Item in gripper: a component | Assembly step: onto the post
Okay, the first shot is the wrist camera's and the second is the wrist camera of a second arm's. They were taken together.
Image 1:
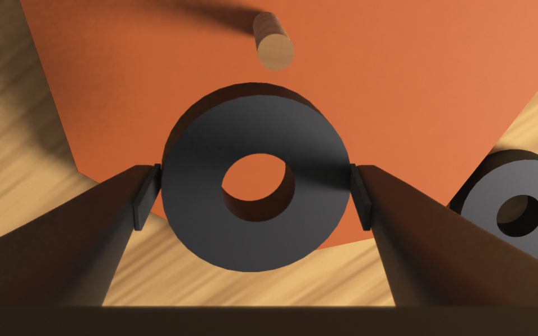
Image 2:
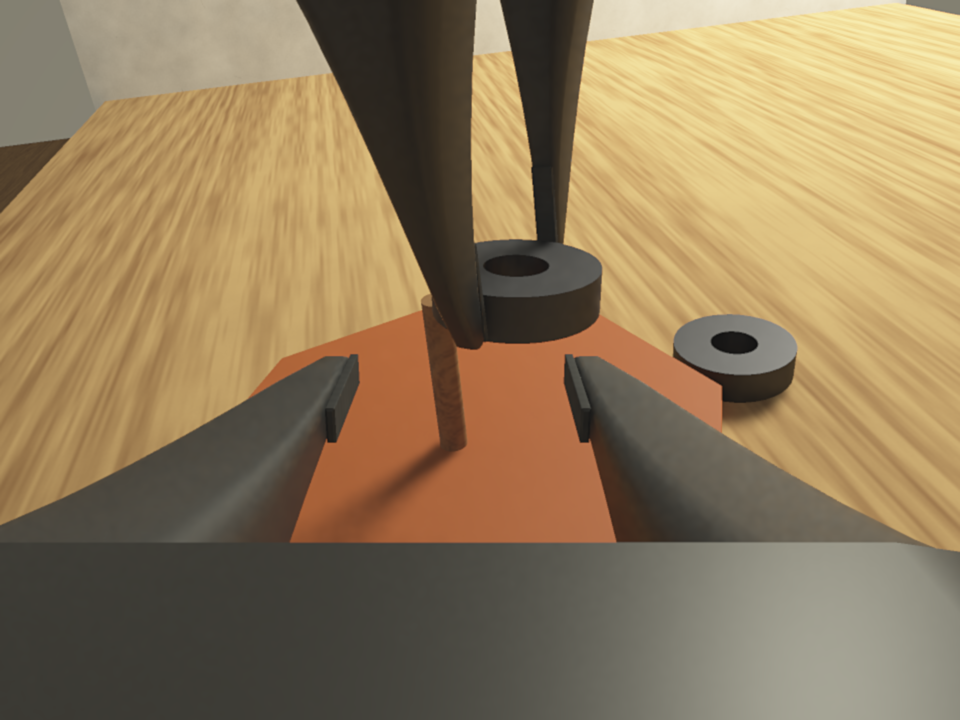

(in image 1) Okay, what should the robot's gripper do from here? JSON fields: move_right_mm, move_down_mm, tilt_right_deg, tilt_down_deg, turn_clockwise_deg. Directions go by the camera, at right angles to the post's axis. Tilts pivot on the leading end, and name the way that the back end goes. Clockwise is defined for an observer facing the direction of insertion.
{"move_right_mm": 6.3, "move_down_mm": -28.6, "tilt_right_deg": -7, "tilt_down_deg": -1, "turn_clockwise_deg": 0}
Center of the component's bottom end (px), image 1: (251, 169)
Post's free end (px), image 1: (275, 52)
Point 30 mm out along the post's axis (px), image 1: (284, 77)
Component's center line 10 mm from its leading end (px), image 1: (257, 184)
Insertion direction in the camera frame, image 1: [-0.05, -0.34, 0.94]
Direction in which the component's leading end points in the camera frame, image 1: [-0.16, -0.36, 0.92]
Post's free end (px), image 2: (435, 299)
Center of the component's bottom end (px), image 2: (515, 309)
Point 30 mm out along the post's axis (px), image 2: (423, 201)
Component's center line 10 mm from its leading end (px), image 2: (516, 274)
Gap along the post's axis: 4.4 mm
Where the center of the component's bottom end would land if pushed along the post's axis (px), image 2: (516, 323)
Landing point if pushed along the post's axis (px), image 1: (251, 163)
